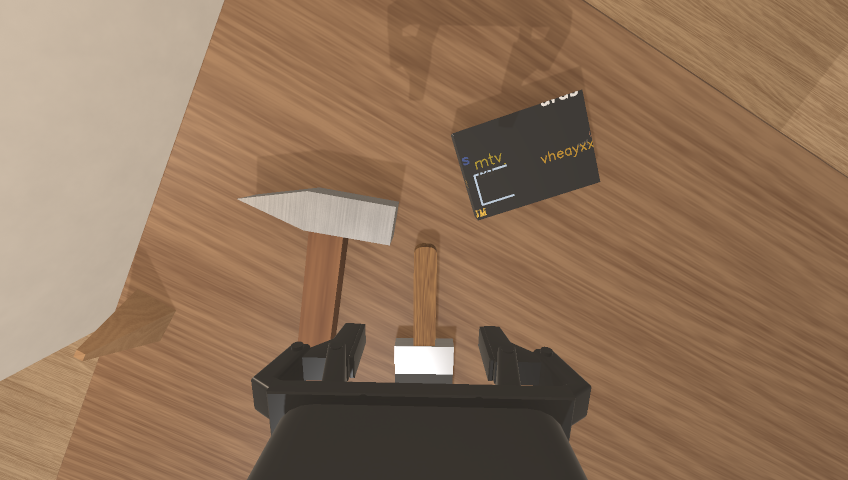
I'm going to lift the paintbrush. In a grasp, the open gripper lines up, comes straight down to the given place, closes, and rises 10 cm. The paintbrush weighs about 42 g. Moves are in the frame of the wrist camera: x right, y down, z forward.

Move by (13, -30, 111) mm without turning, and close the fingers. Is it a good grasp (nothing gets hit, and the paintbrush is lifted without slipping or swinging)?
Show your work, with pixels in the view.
Open fingertips: (406, 255) and (471, 257)
Their height above the table: 5 mm
Way in: clear.
The fingers overlap it by 7 mm from their tips.
Width at the pads: 18 mm
Once gripped, the pads press on it head-on.
Weight: about 42 g
Center of mass: (424, 350), 83 mm horizontally from the middle of where it's gripped
The pads can hold that.
Answer: Yes.

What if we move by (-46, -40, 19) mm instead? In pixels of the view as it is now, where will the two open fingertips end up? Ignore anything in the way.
(284, 246) and (384, 248)

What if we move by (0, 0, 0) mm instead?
(365, 332) and (478, 334)

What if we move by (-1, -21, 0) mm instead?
(364, 288) and (476, 290)

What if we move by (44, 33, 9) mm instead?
(458, 395) and (565, 397)

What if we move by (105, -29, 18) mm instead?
(576, 267) and (677, 269)

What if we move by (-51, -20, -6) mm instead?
(248, 292) and (365, 295)

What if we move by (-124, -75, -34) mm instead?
(5, 151) and (149, 154)

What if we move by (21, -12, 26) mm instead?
(413, 298) and (510, 300)
